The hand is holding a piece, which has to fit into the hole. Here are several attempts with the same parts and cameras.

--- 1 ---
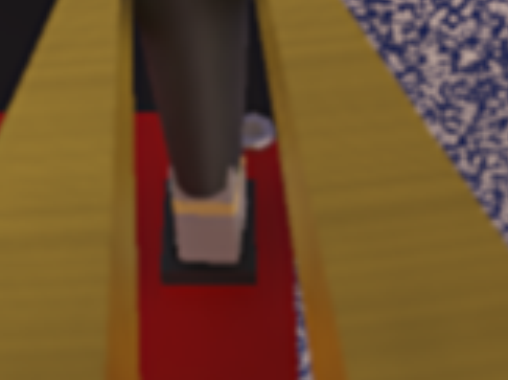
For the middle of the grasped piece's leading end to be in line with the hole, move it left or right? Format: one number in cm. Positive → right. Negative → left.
-0.05
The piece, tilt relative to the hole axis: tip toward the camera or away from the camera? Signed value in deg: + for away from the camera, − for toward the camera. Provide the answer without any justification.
-6
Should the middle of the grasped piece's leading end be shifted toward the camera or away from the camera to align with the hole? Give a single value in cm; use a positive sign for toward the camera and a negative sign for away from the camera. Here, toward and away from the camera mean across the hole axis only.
-0.20
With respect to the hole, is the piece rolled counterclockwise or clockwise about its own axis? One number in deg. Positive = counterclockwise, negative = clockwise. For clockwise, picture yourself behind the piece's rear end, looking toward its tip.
-6
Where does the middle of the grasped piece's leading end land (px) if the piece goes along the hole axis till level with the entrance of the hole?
(213, 235)

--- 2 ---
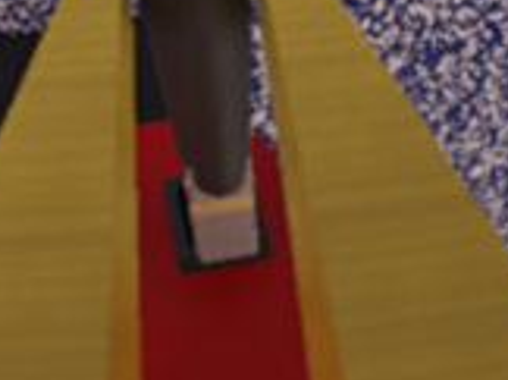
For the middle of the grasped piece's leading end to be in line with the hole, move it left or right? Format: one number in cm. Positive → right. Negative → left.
-0.09
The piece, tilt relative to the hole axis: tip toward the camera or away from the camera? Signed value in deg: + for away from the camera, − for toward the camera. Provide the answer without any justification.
0
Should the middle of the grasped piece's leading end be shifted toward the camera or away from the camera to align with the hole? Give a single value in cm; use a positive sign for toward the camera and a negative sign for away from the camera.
-0.53
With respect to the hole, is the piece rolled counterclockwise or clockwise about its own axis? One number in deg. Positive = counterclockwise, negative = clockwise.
-2
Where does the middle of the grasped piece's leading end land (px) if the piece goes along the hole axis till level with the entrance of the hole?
(223, 238)

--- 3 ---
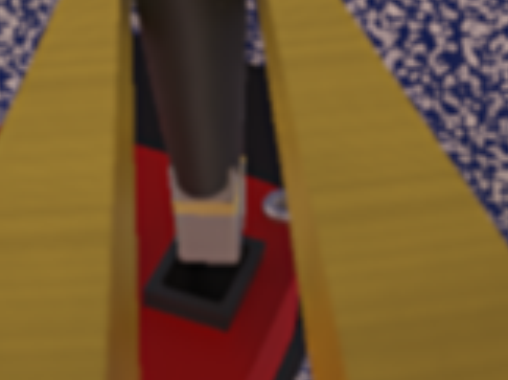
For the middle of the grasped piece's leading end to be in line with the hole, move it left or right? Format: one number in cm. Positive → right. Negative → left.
-0.06
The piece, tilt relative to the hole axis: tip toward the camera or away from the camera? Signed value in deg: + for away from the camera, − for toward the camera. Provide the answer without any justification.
4
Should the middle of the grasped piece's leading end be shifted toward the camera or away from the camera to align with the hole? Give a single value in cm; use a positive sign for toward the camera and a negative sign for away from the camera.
-0.22
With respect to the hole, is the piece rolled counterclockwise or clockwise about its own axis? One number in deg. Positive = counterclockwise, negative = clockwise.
15
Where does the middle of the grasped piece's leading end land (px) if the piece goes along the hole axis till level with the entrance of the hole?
(209, 277)

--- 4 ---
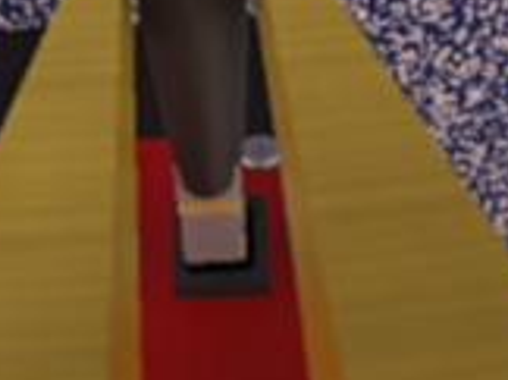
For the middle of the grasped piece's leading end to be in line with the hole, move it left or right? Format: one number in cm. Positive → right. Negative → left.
0.06
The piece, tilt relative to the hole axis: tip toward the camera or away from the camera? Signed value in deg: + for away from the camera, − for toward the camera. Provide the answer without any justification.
0
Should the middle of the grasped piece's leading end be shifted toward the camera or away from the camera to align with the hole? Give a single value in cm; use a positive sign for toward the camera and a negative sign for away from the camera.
0.01
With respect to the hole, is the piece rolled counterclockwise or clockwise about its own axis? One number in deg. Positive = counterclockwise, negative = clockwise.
0
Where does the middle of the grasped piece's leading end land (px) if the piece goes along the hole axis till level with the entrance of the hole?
(215, 238)

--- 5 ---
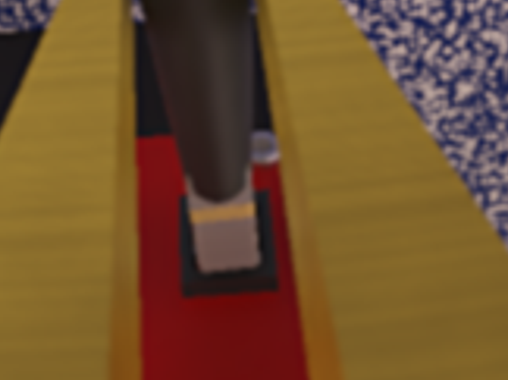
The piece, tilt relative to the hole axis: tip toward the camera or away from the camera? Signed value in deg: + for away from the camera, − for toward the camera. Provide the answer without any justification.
-2
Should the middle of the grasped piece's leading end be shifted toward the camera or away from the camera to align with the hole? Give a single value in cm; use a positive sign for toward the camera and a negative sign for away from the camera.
-0.18
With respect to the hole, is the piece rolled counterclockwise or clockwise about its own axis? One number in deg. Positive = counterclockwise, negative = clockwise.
1
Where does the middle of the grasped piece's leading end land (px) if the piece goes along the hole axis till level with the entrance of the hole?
(227, 244)
